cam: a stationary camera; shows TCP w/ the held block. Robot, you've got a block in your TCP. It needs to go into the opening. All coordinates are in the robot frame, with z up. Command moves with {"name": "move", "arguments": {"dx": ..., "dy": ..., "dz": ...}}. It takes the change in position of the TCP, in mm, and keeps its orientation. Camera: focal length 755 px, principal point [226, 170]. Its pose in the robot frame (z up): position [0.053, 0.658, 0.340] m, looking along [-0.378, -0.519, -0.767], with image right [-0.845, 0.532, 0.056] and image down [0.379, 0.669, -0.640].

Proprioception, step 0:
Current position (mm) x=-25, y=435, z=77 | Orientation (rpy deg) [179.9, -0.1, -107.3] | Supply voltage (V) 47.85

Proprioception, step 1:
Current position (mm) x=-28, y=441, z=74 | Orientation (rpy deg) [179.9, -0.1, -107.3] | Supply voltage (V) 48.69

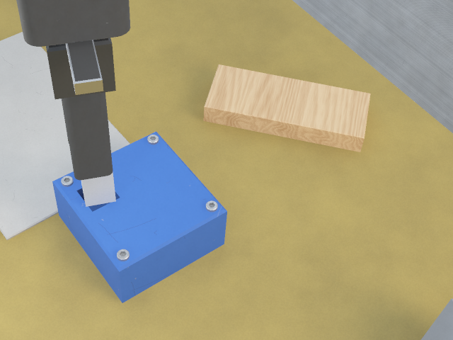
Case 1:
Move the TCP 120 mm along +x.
{"name": "move", "arguments": {"dx": 120, "dy": 0, "dz": 0}}

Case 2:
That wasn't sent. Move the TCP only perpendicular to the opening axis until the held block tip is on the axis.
{"name": "move", "arguments": {"dx": 0, "dy": 0, "dz": 0}}
